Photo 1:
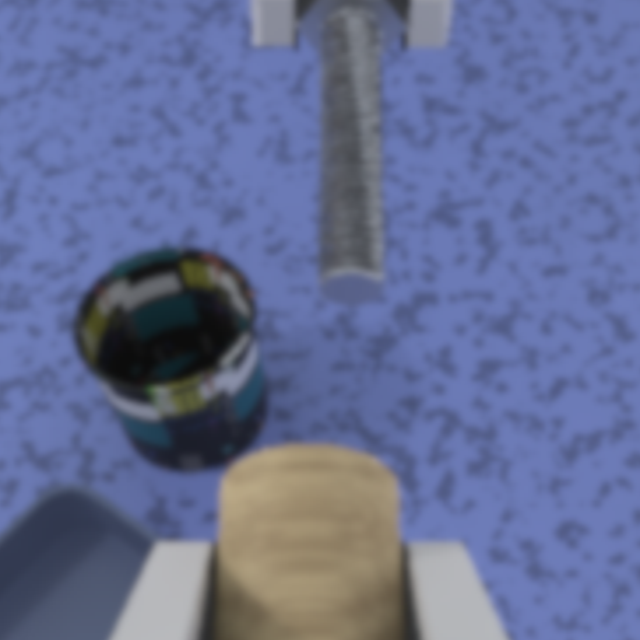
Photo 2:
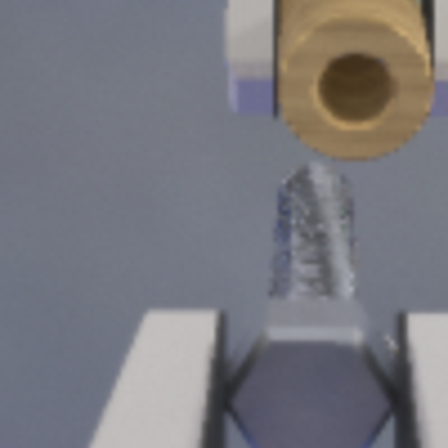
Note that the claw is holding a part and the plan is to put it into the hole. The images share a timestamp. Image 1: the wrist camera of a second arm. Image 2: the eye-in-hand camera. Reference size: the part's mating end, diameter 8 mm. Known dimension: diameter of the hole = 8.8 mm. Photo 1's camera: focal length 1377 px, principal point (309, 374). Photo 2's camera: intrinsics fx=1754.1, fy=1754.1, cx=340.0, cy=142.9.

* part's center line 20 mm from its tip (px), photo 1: (351, 151)
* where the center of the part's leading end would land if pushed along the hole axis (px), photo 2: (314, 98)
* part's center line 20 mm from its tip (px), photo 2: (313, 273)
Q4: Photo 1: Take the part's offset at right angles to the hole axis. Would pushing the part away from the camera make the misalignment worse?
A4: Yes
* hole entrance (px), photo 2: (355, 91)
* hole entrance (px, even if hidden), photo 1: (309, 487)
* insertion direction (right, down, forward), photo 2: [-0.02, -0.41, 0.91]
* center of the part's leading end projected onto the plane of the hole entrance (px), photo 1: (355, 491)
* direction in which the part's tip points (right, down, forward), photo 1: [-0.02, 0.88, -0.48]
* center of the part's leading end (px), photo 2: (315, 197)
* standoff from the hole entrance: 26.7 mm
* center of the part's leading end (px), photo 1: (351, 289)
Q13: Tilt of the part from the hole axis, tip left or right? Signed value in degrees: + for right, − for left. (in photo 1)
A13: -1
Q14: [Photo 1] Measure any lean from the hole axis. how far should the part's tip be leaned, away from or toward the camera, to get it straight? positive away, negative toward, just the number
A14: -6°
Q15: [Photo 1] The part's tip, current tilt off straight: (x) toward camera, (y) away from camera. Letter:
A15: y
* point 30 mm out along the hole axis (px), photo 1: (309, 262)
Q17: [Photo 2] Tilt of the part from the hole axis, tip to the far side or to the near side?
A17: far side
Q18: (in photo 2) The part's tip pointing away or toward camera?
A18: away
